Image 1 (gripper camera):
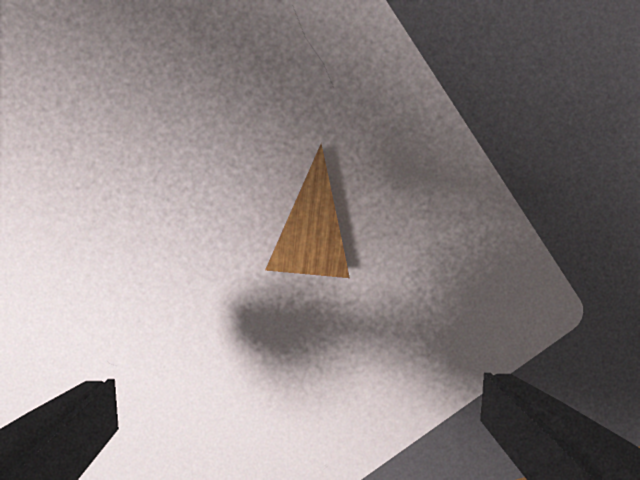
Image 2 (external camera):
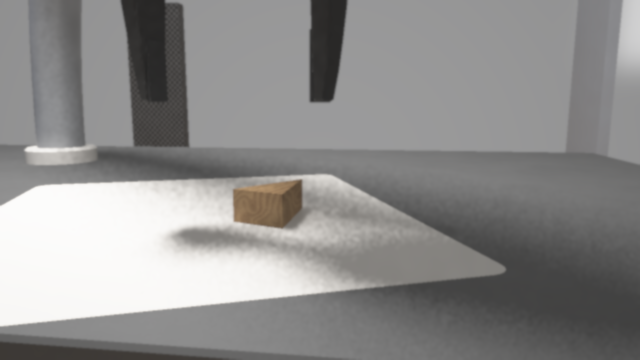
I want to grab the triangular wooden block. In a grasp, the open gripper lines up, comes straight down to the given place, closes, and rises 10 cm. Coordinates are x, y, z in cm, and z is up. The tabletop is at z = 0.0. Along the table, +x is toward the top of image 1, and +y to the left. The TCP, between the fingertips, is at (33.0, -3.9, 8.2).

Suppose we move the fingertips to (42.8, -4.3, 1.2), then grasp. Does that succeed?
No

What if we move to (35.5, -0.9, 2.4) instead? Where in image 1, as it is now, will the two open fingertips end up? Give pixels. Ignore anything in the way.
(116, 274) and (355, 274)

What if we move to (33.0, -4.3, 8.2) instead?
(131, 403) and (493, 395)

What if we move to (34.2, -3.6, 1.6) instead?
(186, 296) and (407, 295)

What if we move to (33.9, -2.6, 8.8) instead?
(54, 386) and (449, 379)
